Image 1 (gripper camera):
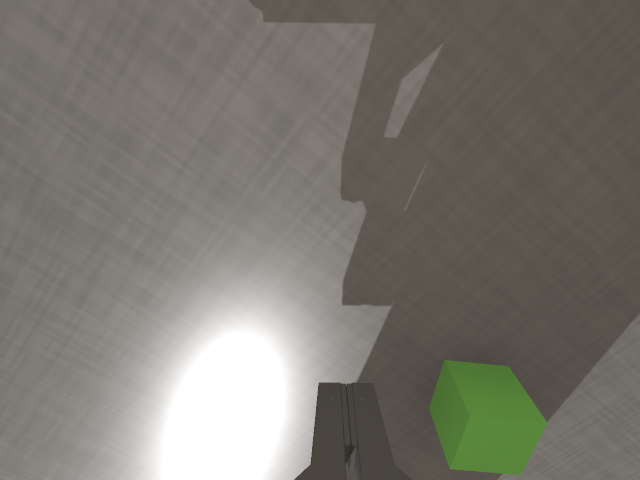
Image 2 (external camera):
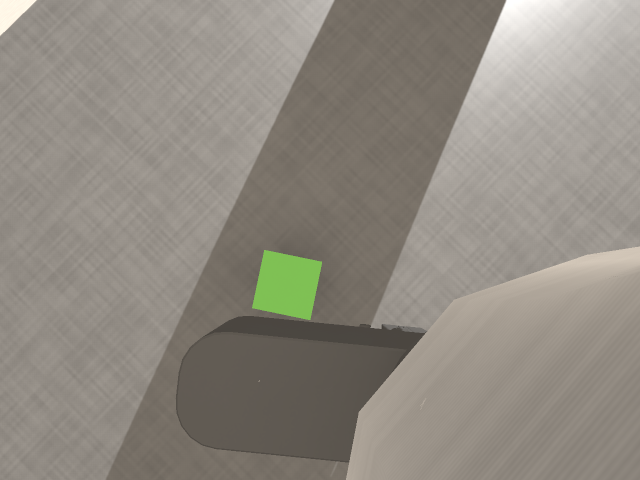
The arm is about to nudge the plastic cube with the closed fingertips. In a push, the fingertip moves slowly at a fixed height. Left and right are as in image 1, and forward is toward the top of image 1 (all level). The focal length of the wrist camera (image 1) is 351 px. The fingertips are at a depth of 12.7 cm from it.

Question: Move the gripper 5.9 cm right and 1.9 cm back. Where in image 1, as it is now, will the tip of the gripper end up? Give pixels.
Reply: [498, 432]

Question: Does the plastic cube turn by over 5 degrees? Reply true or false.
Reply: true
